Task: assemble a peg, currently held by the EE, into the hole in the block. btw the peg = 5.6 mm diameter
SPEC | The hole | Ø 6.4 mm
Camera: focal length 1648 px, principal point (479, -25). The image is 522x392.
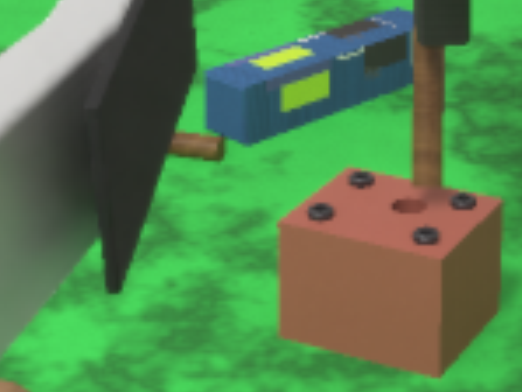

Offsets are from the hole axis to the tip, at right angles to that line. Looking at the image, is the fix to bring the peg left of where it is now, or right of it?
The fix is to bring it left.

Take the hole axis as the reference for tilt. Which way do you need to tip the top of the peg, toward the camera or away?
toward
